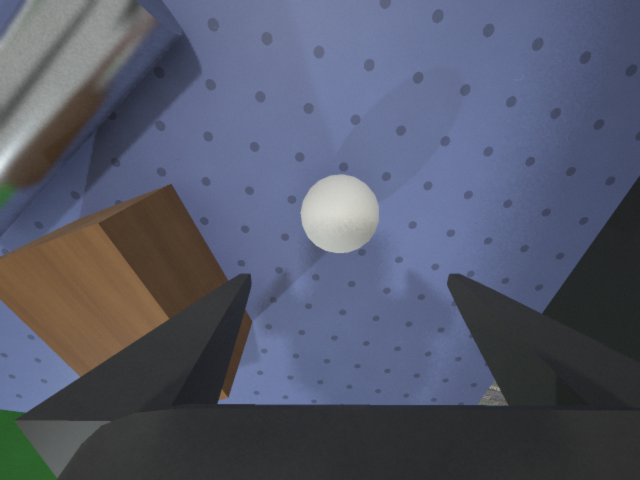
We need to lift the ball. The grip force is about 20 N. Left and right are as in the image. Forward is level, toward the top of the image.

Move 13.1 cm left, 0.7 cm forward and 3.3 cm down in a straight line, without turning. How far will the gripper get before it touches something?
About 5.2 cm
